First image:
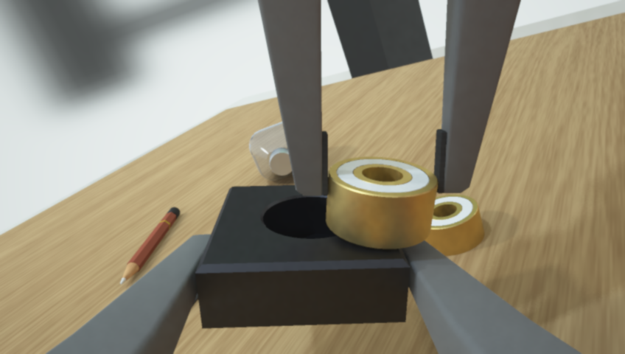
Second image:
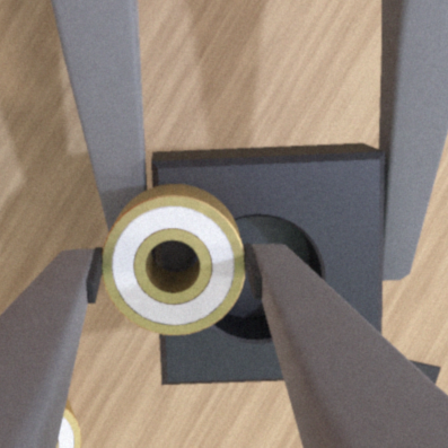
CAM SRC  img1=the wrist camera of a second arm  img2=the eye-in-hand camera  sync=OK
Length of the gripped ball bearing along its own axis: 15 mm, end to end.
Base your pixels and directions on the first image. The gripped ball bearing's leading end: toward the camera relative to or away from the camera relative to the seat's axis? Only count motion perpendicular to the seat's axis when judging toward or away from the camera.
Toward

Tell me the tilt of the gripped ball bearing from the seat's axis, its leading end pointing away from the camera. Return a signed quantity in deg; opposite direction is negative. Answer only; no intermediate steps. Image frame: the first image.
+1

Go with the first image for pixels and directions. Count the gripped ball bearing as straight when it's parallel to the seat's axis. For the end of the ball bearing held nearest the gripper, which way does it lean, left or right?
right

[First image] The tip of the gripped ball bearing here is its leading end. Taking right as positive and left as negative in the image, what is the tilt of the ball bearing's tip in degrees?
-3°
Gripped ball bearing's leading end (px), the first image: (377, 221)
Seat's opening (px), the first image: (311, 213)
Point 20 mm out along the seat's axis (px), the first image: (310, 150)
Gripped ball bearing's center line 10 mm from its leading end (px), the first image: (380, 189)
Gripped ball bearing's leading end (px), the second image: (175, 248)
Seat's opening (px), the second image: (257, 280)
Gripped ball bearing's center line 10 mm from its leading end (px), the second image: (173, 260)
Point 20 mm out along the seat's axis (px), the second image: (271, 313)
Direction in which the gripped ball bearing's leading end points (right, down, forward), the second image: [0.06, -0.15, 0.99]
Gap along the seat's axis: 0.0012 m
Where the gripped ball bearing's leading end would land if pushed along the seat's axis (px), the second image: (175, 246)
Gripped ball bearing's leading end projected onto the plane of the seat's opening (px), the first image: (377, 225)

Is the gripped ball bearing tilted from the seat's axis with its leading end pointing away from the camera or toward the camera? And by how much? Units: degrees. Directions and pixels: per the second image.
Away, 2°

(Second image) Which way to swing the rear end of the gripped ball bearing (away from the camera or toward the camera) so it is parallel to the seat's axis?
Away

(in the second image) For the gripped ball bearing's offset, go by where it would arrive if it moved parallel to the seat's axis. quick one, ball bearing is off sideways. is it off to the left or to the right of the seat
to the left

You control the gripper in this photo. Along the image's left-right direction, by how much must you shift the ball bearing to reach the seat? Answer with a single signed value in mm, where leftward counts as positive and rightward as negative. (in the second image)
-16.3 mm

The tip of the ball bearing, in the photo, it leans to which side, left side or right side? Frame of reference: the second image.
right

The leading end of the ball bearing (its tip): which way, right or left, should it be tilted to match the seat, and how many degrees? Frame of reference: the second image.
Left, 2°

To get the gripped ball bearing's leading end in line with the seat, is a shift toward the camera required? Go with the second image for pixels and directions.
No

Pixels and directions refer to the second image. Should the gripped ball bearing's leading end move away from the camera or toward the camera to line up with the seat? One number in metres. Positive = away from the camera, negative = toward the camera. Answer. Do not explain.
+0.0122
